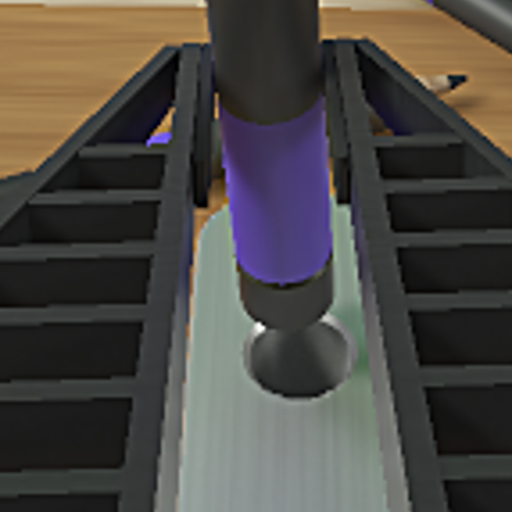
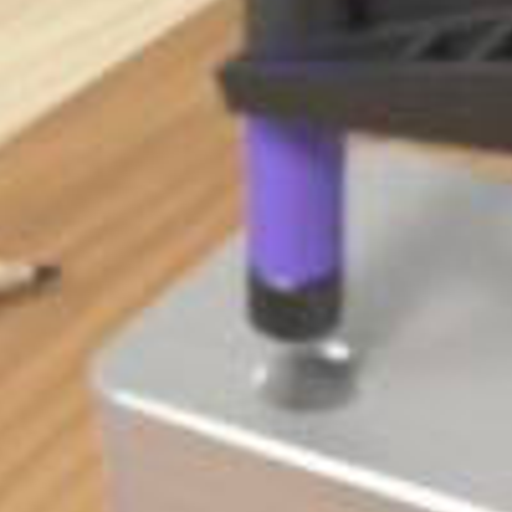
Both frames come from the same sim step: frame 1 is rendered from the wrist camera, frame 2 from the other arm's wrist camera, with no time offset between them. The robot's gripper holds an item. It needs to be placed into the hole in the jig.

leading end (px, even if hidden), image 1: (288, 295)
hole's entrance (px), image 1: (300, 352)
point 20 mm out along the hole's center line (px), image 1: (296, 218)
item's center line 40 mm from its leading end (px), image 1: (264, 23)
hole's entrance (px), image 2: (312, 378)
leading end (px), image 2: (295, 319)
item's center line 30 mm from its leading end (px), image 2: (296, 75)
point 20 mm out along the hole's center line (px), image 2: (300, 216)
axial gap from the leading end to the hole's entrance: 8 mm
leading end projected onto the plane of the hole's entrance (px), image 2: (299, 382)
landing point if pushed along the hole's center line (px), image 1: (289, 346)
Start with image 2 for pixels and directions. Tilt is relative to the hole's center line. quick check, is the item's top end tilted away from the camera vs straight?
no
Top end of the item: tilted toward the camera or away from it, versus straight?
Toward
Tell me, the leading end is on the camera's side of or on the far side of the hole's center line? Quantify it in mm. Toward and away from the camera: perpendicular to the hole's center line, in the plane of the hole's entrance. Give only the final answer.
0 mm
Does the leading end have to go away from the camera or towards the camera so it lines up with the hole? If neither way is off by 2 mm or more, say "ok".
ok
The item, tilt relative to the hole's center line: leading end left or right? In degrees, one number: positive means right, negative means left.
-4
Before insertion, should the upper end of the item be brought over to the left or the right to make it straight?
left
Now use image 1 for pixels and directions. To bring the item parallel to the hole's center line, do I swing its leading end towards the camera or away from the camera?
towards
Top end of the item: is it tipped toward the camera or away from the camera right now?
toward
